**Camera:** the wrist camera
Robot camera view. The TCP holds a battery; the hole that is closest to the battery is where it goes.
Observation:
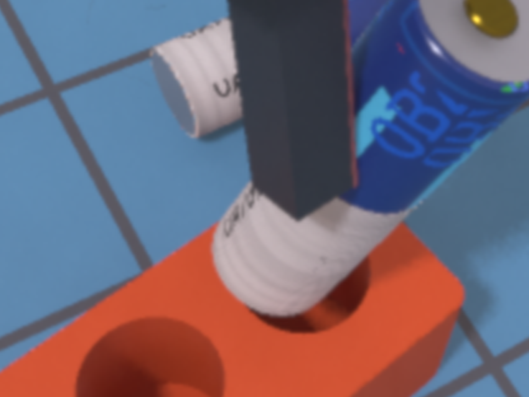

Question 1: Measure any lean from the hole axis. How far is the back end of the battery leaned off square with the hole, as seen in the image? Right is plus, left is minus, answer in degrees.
21°

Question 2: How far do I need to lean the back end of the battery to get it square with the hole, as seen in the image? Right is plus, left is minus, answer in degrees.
-21°

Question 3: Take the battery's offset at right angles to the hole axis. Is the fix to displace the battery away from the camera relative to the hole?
Yes

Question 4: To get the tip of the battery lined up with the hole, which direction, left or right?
right

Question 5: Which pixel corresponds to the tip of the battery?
[273, 256]

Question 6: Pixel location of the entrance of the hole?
[303, 271]

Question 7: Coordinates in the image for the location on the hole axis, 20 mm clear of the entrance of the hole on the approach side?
[307, 215]

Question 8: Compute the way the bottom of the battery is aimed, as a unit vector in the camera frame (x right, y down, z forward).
[-0.49, 0.46, 0.74]

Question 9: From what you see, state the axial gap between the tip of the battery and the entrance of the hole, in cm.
0.89 cm

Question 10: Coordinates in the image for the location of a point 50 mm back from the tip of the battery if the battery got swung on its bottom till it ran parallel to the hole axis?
[276, 80]

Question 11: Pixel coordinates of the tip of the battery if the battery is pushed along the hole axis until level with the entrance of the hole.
[272, 280]
